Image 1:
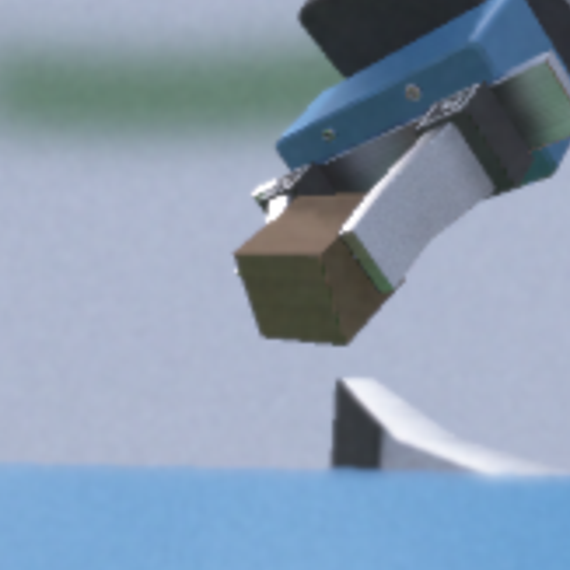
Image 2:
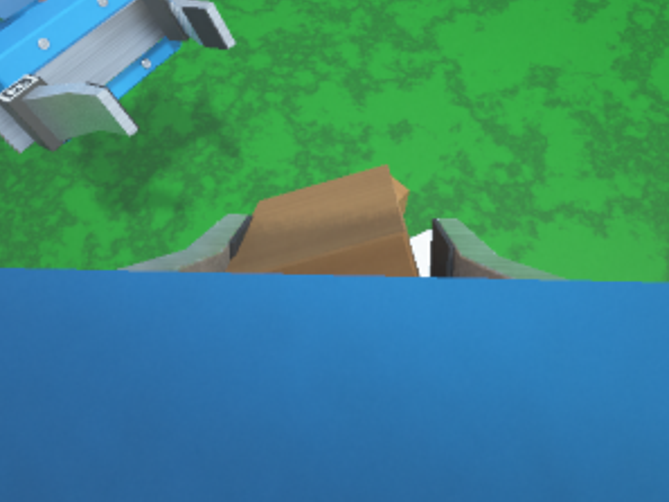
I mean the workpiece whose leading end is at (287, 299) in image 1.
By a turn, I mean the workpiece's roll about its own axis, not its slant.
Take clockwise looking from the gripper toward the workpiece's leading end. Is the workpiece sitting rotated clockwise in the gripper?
no
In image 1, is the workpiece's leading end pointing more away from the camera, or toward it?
toward
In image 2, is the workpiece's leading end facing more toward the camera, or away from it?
away
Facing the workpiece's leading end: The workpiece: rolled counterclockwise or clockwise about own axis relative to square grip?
clockwise
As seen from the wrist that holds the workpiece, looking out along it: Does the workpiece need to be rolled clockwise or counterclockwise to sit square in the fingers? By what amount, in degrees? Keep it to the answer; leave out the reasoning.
18° clockwise
